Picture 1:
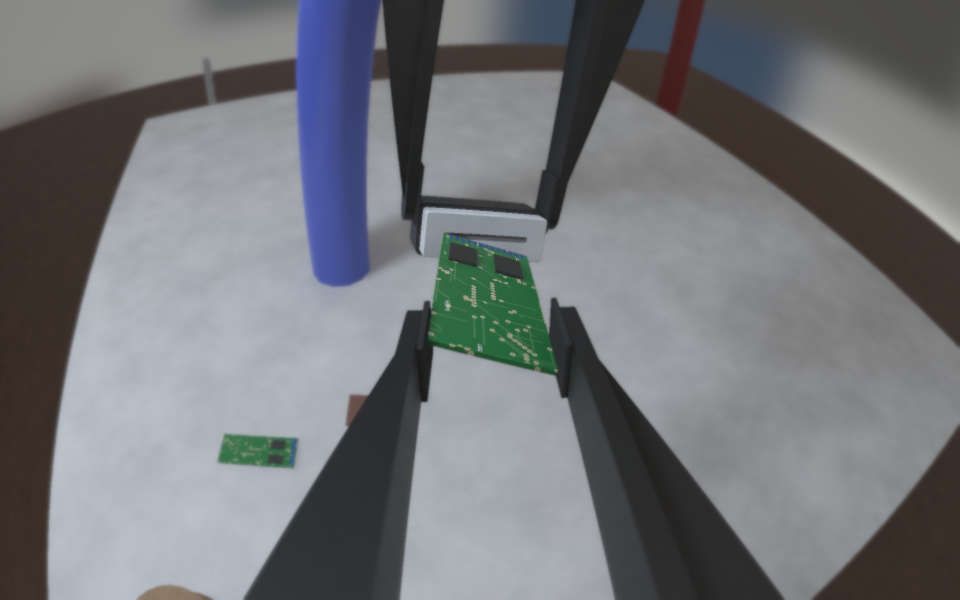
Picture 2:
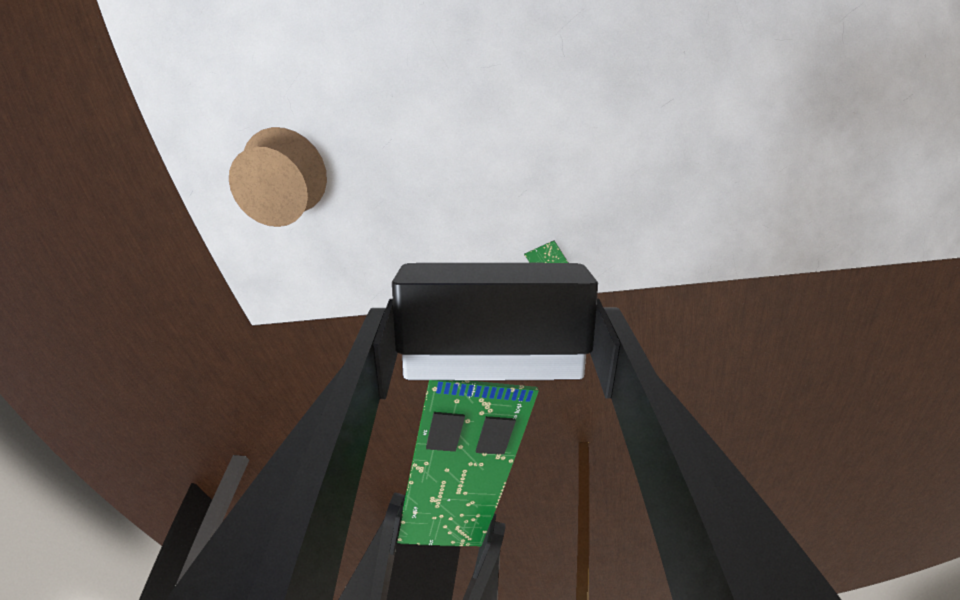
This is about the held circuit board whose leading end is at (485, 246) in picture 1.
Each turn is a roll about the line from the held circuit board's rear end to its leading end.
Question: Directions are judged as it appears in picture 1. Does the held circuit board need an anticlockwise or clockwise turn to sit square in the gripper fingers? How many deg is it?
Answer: Anticlockwise, 18°

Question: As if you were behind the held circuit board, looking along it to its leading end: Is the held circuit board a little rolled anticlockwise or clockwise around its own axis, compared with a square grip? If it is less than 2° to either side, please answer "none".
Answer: Clockwise

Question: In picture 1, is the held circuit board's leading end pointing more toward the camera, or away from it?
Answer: Away

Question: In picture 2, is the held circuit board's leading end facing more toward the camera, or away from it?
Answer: Toward

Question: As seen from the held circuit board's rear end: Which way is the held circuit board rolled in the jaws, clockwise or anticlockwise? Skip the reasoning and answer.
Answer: Clockwise
